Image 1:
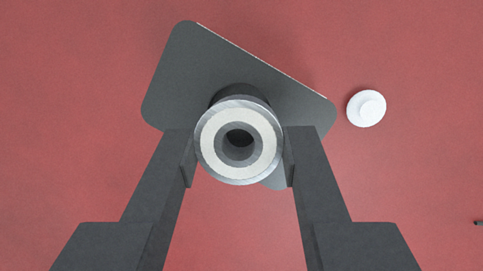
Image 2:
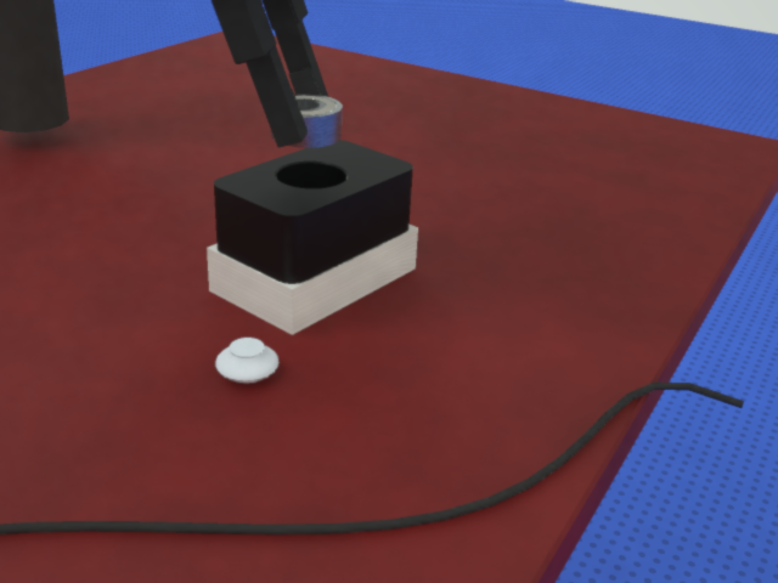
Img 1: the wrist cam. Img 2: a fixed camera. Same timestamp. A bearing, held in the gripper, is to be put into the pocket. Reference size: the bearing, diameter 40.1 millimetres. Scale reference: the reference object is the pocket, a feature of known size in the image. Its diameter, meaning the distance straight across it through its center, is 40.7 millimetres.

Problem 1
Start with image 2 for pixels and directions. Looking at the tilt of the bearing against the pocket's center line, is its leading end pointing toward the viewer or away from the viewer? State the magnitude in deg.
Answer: 0°
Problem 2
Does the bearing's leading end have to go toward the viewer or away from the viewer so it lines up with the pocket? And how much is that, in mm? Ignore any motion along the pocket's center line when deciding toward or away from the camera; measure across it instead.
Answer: 2.0 mm away
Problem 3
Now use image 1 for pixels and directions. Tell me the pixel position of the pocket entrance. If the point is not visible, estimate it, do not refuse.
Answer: (239, 117)
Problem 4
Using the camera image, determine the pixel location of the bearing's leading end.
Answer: (240, 133)
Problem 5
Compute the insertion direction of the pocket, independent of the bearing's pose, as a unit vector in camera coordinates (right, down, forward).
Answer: [0.07, -0.30, 0.95]
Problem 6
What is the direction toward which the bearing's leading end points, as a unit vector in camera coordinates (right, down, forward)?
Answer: [0.07, -0.30, 0.95]
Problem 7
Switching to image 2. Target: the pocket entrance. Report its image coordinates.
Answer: (311, 174)
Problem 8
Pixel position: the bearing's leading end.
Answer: (306, 135)
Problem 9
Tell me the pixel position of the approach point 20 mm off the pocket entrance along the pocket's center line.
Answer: (311, 141)
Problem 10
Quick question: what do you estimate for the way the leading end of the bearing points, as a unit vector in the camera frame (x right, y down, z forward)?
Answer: [-0.05, 0.87, 0.49]
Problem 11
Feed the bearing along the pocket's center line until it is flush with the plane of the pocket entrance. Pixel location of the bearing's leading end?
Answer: (306, 175)
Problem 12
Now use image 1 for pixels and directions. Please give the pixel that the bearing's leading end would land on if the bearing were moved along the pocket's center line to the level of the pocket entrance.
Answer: (243, 122)
